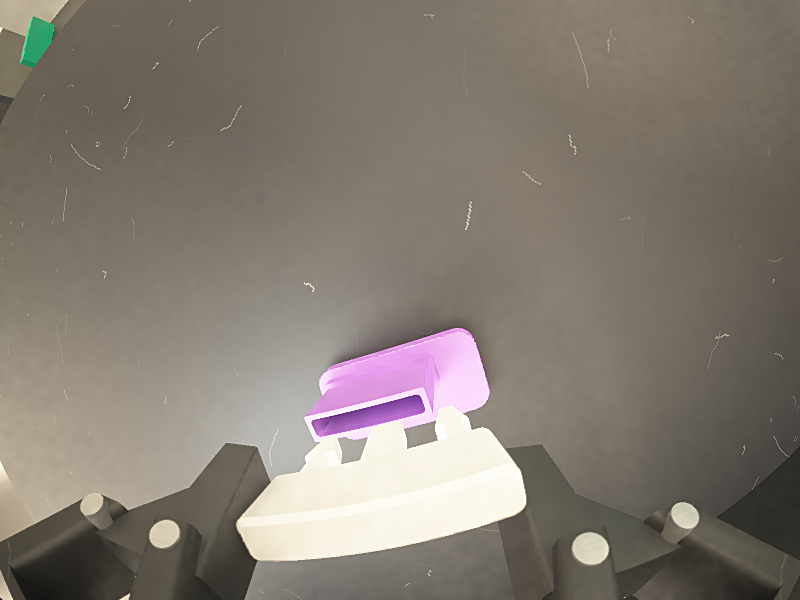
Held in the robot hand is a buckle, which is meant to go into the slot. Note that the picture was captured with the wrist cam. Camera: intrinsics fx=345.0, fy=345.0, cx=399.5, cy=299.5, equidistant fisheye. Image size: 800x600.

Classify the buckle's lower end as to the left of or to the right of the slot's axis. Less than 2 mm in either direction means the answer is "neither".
Right

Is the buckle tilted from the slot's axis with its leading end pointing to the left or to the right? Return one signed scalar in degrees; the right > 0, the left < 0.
-1

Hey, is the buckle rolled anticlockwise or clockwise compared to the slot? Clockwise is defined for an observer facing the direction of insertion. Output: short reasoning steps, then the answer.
Across its leading end, its midline runs from (326, 447) to (455, 414)
Matched to the slot, that would run from (326, 450) to (454, 412)
So it's rolled about 2° clockwise
=> Clockwise

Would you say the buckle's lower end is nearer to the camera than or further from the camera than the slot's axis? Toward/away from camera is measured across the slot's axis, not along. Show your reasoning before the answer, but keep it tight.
Leading end at (389, 433), slot at (365, 417)
Gap along the axis ≈ 23.1 mm
Pushed straight in, it lands at (400, 396)
Its miss has a component of 32.5 px nearer to the camera
Scale that way ≈ 2.83 px/mm
Offset = 32.5 / 2.83 = 11.5 mm
=> Nearer

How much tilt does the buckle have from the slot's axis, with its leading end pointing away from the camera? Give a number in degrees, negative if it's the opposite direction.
12

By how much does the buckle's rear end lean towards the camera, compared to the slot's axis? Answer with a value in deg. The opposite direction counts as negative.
12

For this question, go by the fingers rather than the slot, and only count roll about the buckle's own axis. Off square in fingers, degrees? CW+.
-15°

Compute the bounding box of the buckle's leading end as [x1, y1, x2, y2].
[322, 404, 458, 457]

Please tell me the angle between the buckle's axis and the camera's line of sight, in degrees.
19°

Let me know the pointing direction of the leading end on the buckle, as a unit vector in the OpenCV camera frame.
[0.02, 0.06, 1.00]
